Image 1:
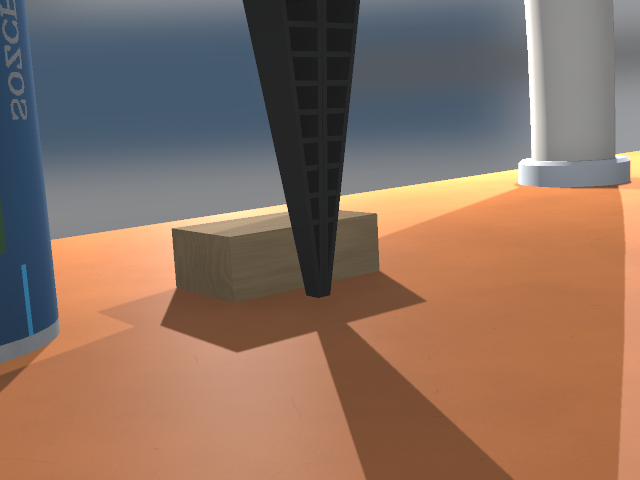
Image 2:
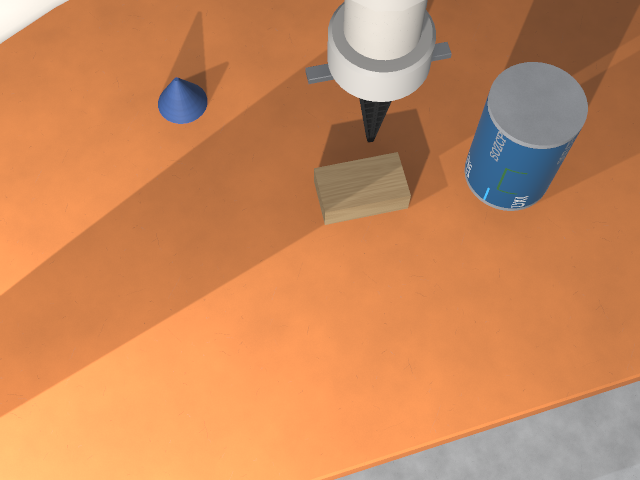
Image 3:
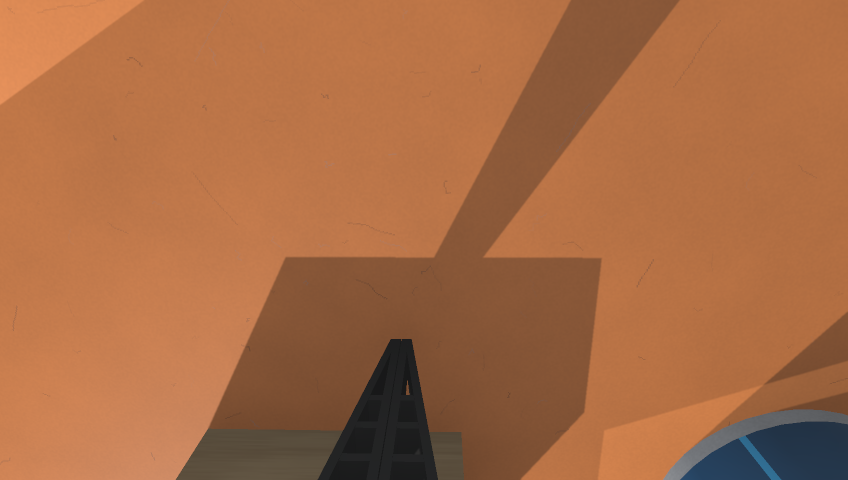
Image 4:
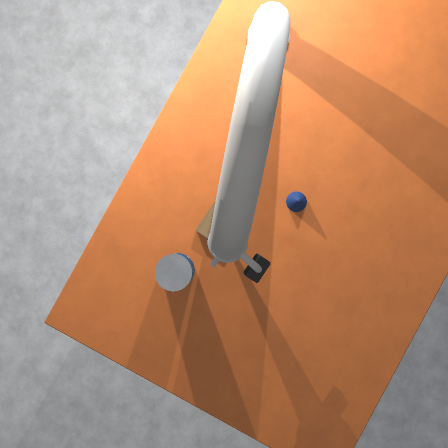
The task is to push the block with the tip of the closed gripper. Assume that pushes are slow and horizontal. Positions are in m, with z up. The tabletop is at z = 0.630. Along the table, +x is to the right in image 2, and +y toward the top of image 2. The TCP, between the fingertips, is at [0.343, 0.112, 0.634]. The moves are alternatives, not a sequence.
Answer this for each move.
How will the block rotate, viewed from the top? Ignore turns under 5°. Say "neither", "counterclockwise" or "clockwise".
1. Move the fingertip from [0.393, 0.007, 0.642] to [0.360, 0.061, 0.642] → counterclockwise
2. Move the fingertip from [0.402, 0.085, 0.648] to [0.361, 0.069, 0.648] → neither
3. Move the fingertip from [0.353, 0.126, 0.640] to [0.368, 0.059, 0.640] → clockwise
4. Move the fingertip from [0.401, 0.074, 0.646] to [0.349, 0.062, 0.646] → neither
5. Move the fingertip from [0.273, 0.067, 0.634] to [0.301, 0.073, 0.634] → clockwise
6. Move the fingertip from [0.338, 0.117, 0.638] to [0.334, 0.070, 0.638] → neither
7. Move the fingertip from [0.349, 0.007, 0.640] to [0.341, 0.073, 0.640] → counterclockwise
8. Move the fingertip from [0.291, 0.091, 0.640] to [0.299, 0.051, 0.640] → counterclockwise
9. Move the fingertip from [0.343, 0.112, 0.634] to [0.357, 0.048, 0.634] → clockwise
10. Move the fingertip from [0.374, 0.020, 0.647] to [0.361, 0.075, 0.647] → counterclockwise
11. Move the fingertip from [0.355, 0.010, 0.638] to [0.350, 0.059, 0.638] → counterclockwise
